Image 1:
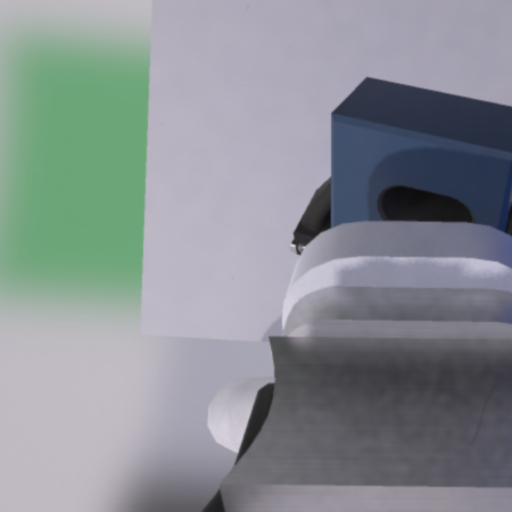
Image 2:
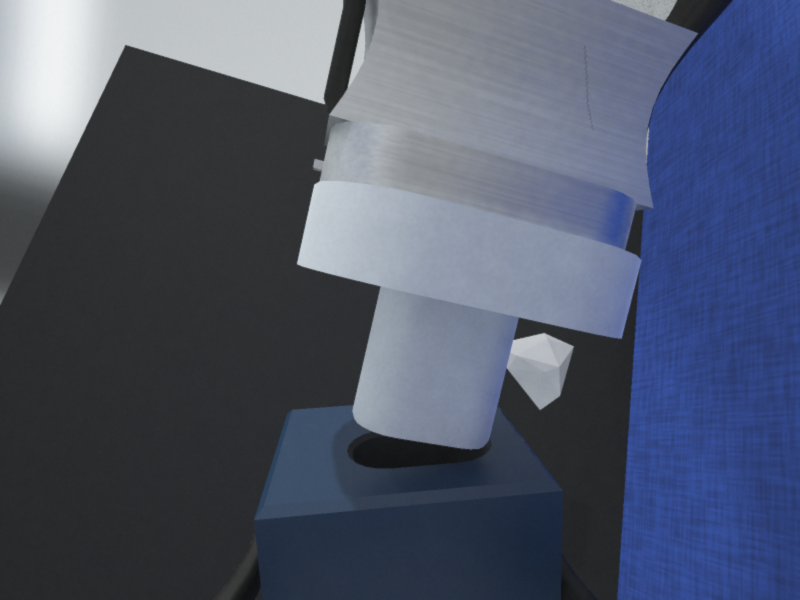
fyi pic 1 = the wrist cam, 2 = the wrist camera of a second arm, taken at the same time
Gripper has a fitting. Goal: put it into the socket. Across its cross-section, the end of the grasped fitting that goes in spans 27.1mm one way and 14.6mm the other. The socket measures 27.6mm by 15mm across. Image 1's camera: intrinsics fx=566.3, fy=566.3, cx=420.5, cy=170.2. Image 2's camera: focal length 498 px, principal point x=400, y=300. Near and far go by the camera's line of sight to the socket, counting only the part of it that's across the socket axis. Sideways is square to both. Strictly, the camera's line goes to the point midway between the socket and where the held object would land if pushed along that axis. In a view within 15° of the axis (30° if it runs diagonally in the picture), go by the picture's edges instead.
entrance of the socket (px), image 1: x=425, y=214
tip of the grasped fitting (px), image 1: x=415, y=242
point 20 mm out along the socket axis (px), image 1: x=403, y=258
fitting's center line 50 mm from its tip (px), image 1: x=413, y=380
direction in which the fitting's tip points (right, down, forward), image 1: [0.00, -0.46, 0.89]
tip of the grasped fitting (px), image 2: x=419, y=429
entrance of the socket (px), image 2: x=419, y=444
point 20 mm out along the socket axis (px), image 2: x=415, y=350
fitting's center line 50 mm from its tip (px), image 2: x=480, y=172
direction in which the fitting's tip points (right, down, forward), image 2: [-0.22, 0.97, 0.05]
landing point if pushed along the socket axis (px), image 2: x=421, y=458
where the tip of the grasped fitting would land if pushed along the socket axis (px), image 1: x=421, y=229

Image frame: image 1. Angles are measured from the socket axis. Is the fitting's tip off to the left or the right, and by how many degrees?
The left, 13.8°

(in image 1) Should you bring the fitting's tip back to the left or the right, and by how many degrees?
The right, 13.8°

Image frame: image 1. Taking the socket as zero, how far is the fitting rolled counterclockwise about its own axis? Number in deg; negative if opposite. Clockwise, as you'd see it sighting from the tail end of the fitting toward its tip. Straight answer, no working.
+4.7

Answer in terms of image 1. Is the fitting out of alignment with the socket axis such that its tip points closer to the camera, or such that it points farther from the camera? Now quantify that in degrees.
farther, 9.9°

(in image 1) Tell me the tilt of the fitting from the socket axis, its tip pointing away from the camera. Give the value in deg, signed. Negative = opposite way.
+9.9

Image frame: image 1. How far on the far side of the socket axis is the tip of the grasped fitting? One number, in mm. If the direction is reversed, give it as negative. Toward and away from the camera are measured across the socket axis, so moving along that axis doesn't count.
+6

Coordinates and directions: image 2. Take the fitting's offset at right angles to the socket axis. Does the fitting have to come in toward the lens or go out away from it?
out

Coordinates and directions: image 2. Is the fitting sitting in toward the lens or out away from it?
in
